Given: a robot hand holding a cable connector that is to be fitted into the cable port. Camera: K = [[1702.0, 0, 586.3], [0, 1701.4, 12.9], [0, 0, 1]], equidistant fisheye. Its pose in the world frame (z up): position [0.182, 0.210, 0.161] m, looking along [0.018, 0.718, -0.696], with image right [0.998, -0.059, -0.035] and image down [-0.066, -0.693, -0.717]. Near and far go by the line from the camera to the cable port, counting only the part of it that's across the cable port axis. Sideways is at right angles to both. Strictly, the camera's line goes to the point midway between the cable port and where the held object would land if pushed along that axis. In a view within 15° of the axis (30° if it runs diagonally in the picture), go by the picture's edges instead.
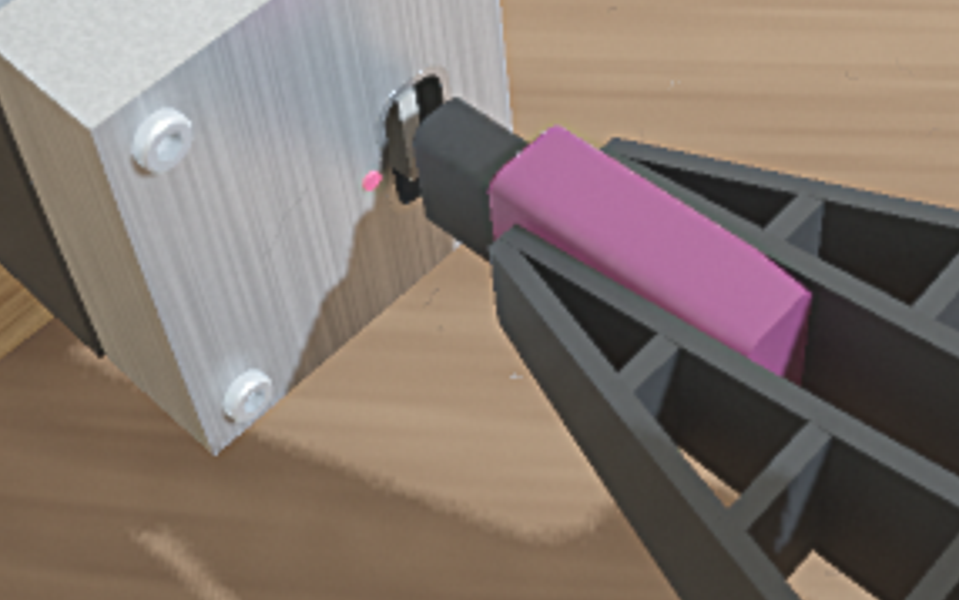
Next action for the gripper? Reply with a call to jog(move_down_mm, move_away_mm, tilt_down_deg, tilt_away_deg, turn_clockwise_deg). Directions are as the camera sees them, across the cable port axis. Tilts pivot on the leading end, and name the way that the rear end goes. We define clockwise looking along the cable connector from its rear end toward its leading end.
jog(-0.2, 0.2, 0, 0, 0)
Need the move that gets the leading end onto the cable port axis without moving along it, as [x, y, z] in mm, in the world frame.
[0.2, 0.2, -0.1]
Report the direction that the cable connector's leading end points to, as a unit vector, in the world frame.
[-0.71, 0.70, 0.00]
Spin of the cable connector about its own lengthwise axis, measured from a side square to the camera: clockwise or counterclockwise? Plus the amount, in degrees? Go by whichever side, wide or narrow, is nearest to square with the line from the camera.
29° clockwise
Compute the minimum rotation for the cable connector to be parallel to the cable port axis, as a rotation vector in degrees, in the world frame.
[0, 0, 0]
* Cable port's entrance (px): (418, 140)
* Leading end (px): (442, 159)
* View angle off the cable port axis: 58°
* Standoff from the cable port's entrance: 3.6 mm
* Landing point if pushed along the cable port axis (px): (416, 141)
